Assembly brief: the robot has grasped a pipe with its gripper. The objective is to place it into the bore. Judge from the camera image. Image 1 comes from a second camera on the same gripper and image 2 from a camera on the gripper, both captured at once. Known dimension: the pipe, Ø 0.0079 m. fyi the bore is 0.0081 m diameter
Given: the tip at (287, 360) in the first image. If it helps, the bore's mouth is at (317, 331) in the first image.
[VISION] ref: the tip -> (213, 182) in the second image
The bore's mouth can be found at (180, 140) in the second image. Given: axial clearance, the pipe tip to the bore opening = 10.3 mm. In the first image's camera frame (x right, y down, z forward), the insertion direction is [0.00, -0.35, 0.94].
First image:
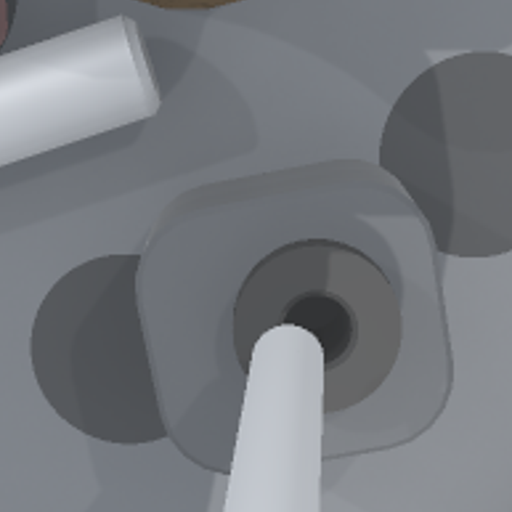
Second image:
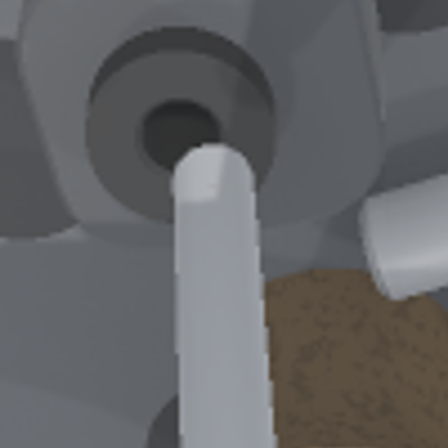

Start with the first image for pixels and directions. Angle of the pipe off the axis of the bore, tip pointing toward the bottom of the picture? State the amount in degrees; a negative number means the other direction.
-3
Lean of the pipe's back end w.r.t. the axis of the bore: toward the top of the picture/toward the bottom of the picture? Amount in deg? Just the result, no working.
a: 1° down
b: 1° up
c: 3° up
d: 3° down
d
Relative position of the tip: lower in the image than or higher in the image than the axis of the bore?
lower
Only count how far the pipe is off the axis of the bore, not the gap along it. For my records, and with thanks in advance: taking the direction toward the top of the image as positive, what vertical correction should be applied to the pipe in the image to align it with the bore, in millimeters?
+1.1 mm
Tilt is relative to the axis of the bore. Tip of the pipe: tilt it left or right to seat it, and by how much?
Left by 3°
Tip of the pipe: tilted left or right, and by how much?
Right by 3°
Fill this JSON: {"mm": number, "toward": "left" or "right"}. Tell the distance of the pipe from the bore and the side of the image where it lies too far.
{"mm": 3.6, "toward": "left"}
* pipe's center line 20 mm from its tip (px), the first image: (282, 414)
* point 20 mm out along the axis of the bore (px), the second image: (174, 246)
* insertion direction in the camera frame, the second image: [-0.01, -0.72, 0.70]
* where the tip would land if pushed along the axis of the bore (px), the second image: (215, 129)
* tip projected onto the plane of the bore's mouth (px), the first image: (286, 340)
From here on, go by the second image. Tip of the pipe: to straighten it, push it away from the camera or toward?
Toward
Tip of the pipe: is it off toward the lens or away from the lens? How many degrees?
Away from the lens, 3°
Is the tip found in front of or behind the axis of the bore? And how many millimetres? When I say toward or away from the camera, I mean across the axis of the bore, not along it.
1.5 mm in front
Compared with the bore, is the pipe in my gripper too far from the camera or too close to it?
It's too close to the camera.
